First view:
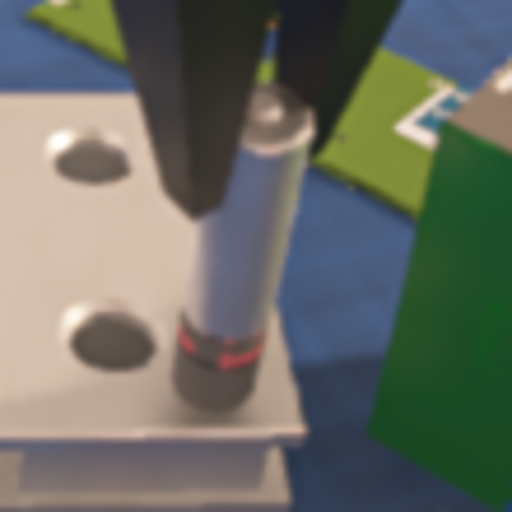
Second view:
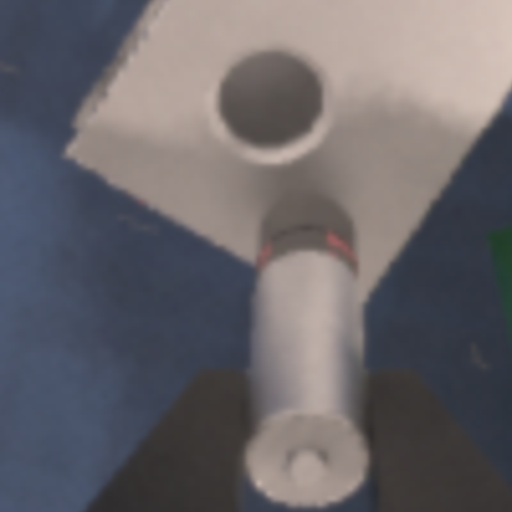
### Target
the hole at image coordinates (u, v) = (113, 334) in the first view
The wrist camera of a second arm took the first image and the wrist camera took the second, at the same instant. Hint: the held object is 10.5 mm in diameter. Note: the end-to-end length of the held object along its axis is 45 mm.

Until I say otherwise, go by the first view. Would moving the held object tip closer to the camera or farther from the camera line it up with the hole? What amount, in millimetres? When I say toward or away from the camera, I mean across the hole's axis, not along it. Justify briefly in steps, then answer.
The first view: tip at (212, 380), hole at (113, 334)
The second view: tip at (307, 234), hole at (271, 104)
Let g be the gap along the axis, d the offset away from the first view's camera, and s the offset to the right in the first view
s ≈ 12.9 mm
In the first view it looks -4.4 mm out along the axis: 0.74 g + 0.68 d - 0.03 s = -4.4
In the second view it looks 0.8 mm across the axis (right is positive): 0.82 d + 0.57 s = 0.8
Solving: g = 1.9 mm, d = -8.0 mm
Answer: Farther, 8.0 mm

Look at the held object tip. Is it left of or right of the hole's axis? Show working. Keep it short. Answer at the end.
Tip at (212, 380), hole at (113, 334)
Gap along the axis ≈ 1.9 mm
Pushed straight in, it lands at (211, 391)
Its miss has a component of 103.9 px right
Scale that way ≈ 8.03 px/mm
Offset = 103.9 / 8.03 = 12.9 mm
Answer: Right

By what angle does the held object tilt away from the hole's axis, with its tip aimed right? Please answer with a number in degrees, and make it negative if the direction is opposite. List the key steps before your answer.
Tip at (212, 380)
30 mm back along its center line: (245, 208)
If it were straight, that would be at (242, 184)
The difference has a component of 4.4 px right
At about 9.15 px/mm, that's 4.4 / 9.15 = 0.5 mm
Its tail end leans asin(0.5 / 30) = 1° that way, so its tip points left
Answer: -1

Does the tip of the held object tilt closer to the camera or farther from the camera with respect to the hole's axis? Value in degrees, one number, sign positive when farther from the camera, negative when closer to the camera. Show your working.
If it were straight, the held object would be seen about 46° from end-on
It's seen about 39° from end-on
Its tail end leans 46 - 39 = 7° closer to the camera, so its tip points farther from the camera
Answer: 7
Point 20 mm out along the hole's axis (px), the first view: (125, 210)
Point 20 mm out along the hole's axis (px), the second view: (283, 158)
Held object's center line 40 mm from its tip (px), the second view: (307, 434)
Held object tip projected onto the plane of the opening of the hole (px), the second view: (305, 228)
